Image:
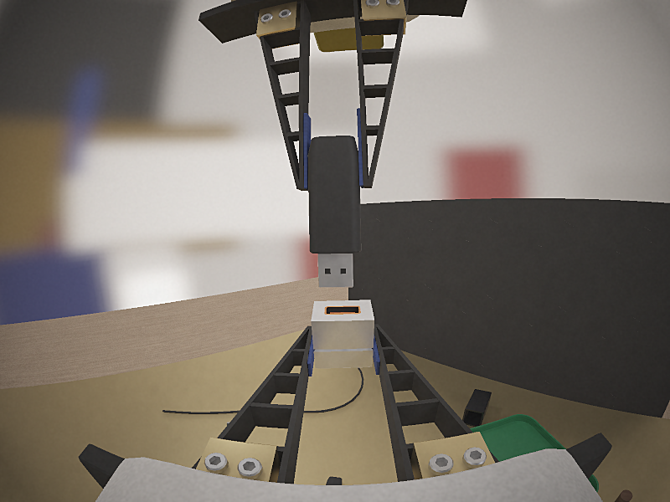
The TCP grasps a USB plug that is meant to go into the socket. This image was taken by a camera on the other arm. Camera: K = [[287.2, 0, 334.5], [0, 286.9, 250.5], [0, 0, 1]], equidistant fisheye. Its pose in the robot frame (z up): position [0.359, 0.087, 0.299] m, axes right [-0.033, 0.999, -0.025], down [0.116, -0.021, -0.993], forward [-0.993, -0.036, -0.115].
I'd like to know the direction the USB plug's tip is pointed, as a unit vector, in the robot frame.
[0.03, 0.00, -1.00]
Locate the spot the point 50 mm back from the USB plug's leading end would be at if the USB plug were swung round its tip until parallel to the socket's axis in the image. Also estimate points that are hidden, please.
(331, 138)
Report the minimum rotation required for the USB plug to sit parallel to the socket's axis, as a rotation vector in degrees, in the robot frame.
[0, 14, 0]
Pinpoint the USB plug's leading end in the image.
(336, 286)
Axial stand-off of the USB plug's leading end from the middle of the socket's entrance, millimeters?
12 mm
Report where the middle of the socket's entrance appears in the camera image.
(342, 310)
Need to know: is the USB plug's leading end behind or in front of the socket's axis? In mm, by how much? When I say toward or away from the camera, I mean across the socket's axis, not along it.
in front, 4 mm
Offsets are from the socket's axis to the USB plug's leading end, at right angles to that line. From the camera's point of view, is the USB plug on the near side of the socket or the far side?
The near side.
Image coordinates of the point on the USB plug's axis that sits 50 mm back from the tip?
(333, 144)
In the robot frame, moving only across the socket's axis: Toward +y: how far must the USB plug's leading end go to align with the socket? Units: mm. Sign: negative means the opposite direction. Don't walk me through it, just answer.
2
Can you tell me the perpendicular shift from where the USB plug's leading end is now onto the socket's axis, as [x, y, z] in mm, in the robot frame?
[-4.0, 2.0, 0.8]
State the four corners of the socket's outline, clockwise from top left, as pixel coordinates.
(326, 307), (358, 306), (359, 312), (326, 313)
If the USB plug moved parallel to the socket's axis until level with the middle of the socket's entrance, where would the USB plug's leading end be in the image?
(337, 315)
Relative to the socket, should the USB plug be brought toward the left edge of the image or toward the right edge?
It should be brought toward the right edge.
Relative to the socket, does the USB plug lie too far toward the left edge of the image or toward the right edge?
It lies too far toward the left edge.
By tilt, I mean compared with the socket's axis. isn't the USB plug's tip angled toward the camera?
yes
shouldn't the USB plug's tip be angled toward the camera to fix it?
no
